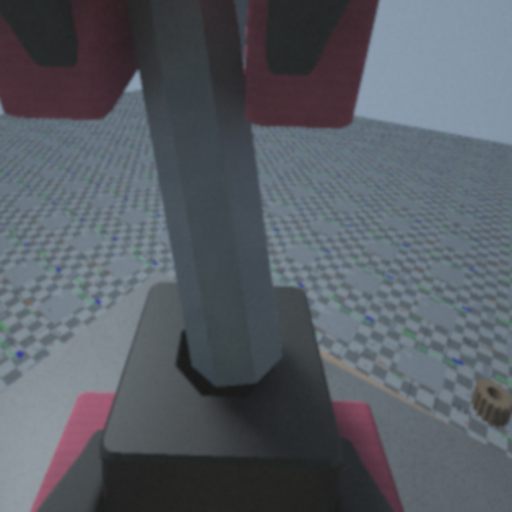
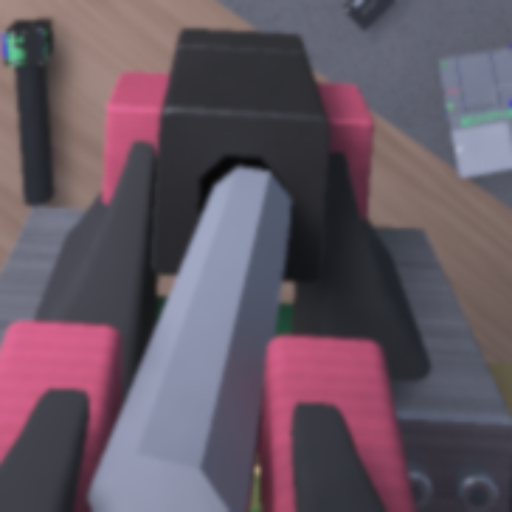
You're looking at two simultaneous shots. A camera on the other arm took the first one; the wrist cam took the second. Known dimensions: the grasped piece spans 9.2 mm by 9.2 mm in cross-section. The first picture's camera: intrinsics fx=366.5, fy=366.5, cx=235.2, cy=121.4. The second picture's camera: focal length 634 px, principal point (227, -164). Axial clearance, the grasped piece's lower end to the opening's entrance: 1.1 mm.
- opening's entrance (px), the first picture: (225, 349)
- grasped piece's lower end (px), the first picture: (237, 346)
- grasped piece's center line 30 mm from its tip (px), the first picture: (192, 62)
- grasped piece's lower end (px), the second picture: (251, 209)
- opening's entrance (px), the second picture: (240, 197)
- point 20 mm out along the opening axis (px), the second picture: (244, 332)
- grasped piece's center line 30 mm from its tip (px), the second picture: (197, 410)
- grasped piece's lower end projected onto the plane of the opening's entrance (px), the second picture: (250, 203)
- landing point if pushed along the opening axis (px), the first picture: (237, 355)
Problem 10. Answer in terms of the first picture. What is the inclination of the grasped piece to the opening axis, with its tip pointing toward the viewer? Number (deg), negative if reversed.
+6
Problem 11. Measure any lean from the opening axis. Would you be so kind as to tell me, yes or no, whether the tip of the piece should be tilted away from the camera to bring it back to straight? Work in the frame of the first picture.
Yes
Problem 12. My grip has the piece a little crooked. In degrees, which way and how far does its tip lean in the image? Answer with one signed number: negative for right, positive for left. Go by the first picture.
-10°
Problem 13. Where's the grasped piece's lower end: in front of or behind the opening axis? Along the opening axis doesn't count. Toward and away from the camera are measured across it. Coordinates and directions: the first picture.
in front
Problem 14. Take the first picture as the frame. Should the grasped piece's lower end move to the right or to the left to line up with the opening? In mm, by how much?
left, 1.3 mm
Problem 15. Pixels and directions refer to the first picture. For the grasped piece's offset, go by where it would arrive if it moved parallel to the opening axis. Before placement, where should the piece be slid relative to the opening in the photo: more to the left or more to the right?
It should be slid more to the left.
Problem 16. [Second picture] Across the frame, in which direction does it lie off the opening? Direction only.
right
